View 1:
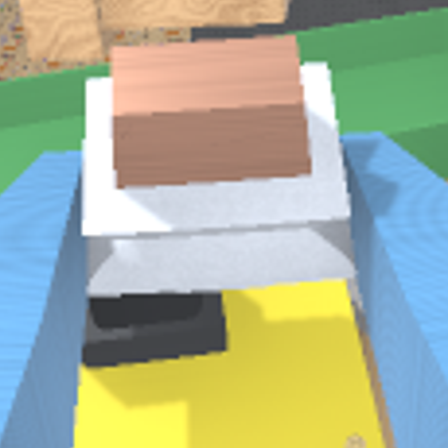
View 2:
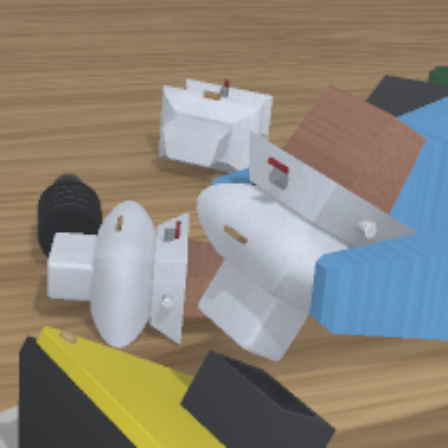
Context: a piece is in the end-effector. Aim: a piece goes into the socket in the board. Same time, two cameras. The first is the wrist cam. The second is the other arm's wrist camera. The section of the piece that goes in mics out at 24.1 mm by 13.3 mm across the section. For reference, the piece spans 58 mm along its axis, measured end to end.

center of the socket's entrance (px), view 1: (144, 292)
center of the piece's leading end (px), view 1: (220, 259)
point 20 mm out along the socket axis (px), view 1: (132, 243)
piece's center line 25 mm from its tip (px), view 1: (215, 194)
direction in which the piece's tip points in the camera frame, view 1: [0.02, 0.61, 0.80]
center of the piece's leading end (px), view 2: (239, 336)
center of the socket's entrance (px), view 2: (272, 389)
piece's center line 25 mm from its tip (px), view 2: (297, 240)
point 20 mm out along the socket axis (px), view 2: (317, 309)
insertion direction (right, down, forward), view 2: [-0.48, 0.85, 0.19]
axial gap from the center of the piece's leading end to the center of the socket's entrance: 5.1 mm
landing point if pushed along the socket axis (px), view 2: (228, 356)
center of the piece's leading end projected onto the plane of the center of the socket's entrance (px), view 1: (221, 271)

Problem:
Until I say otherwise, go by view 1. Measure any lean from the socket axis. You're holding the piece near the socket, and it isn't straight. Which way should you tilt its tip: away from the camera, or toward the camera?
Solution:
toward

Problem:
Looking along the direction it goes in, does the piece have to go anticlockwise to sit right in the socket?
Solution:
Yes

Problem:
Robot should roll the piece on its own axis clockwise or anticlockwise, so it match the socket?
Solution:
anticlockwise

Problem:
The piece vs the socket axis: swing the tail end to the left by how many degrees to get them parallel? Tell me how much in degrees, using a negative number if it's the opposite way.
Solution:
-1

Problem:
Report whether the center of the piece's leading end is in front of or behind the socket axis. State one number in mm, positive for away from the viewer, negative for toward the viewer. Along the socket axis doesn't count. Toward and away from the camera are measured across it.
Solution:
2.0
